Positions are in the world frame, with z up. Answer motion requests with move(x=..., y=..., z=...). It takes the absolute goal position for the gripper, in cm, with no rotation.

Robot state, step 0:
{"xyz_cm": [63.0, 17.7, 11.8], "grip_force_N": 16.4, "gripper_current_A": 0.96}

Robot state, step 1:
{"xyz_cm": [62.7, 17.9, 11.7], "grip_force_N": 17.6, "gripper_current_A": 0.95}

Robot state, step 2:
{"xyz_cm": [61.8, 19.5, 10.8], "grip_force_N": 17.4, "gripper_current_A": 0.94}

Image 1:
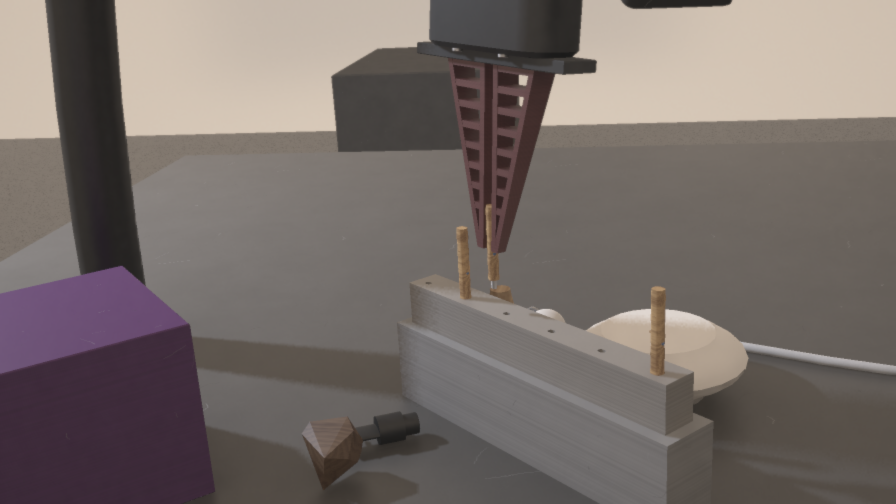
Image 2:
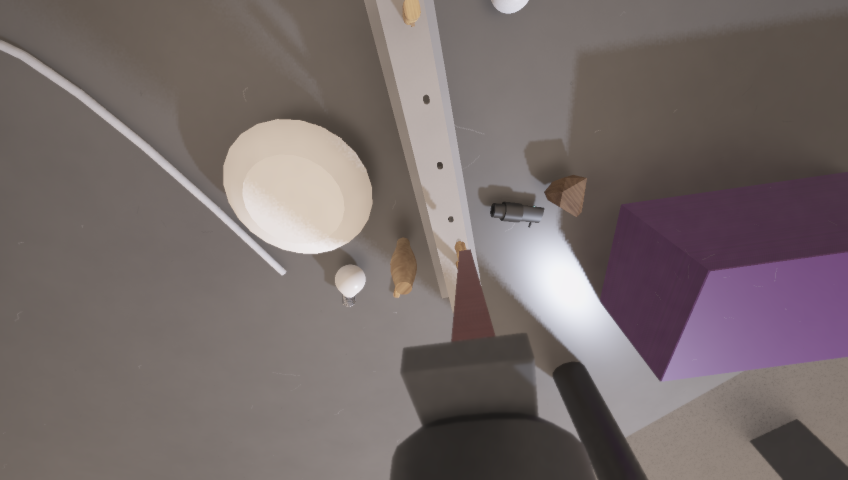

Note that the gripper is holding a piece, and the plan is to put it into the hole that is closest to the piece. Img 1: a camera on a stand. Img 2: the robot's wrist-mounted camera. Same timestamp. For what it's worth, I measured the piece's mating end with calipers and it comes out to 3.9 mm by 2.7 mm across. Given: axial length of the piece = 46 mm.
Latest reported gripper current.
0.94 A

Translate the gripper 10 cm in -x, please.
move(x=51.8, y=19.5, z=10.8)

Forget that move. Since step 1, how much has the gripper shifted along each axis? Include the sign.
[-0.9, 1.6, -0.9]
